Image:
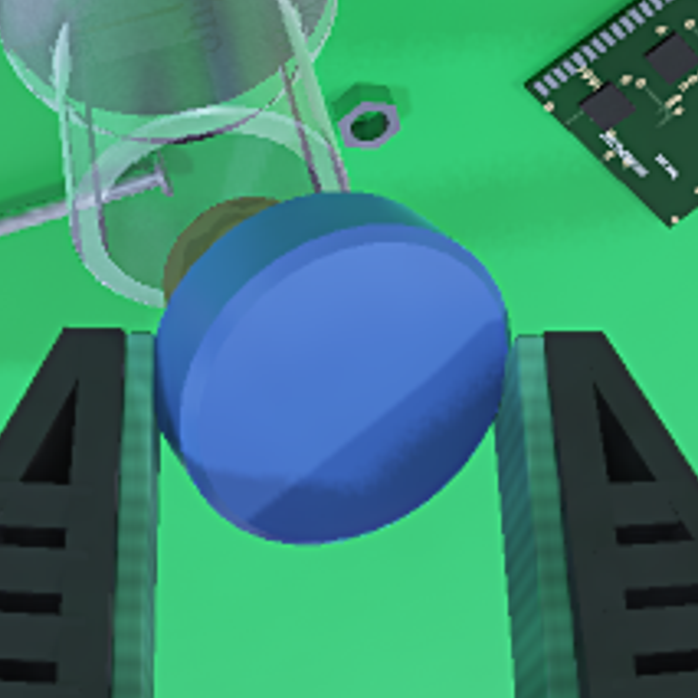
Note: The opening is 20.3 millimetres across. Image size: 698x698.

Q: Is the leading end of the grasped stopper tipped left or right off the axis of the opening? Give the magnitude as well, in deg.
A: left, 15°

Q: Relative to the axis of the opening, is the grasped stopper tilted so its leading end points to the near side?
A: no

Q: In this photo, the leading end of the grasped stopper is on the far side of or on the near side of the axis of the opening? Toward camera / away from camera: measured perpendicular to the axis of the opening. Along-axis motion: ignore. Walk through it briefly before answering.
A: Leading end at (242, 273), opening at (212, 218)
Gap along the axis ≈ 5.9 mm
Pushed straight in, it lands at (231, 226)
Its miss has a component of 12.0 px to the far side
Scale that way ≈ 7.83 px/mm
Offset = 12.0 / 7.83 = 1.5 mm
Answer: far side

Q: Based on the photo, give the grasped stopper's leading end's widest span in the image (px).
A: 166 px

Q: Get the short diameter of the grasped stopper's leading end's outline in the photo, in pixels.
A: 140 px

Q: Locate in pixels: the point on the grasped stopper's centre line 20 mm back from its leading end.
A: (339, 378)

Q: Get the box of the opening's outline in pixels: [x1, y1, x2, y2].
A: [99, 132, 323, 295]

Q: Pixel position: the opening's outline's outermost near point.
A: (194, 135)

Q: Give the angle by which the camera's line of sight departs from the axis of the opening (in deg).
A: 45°

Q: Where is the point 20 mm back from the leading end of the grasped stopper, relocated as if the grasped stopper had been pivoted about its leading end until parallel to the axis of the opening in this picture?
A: (284, 457)
